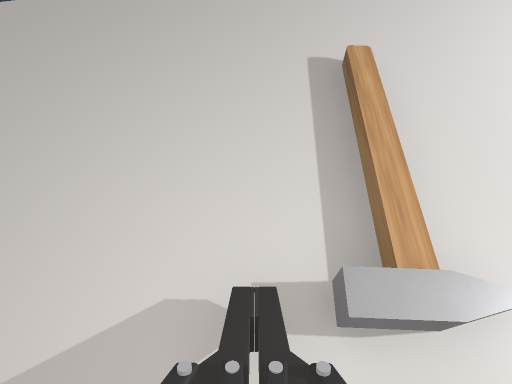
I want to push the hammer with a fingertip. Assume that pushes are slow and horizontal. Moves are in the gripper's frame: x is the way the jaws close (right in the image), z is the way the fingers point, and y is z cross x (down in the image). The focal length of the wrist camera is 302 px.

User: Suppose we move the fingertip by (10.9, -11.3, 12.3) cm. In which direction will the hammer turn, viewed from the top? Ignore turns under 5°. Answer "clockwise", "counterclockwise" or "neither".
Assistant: clockwise

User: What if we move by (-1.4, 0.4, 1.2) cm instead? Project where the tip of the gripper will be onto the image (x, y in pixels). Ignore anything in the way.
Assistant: (227, 296)

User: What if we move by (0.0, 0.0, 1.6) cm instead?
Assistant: (254, 285)
